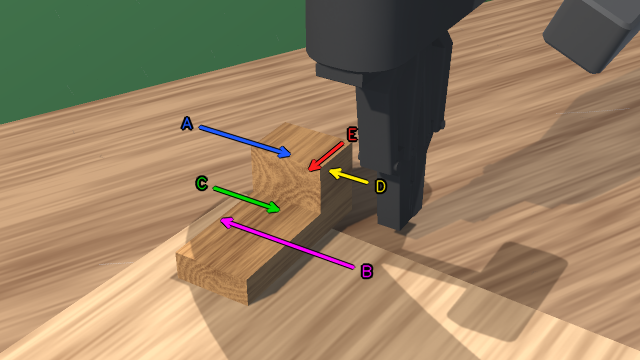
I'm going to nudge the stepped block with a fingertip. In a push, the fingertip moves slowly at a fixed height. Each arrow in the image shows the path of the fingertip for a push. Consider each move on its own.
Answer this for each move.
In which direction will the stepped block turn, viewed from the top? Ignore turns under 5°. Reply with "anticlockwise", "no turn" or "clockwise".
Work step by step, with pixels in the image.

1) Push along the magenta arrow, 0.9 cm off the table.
Center of mass: (281, 206)
Path: (353, 267) to (222, 220)
Looking along the push, its line passes 1.7 cm left of the center of mass.
Pushing on the left turns it clockwise.
Answer: clockwise

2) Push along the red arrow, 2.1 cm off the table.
Center of mass: (281, 206)
Path: (342, 143) to (310, 169)
The line of the push goes through the center of mass.
That leaves almost no lever to turn it.
Answer: no turn
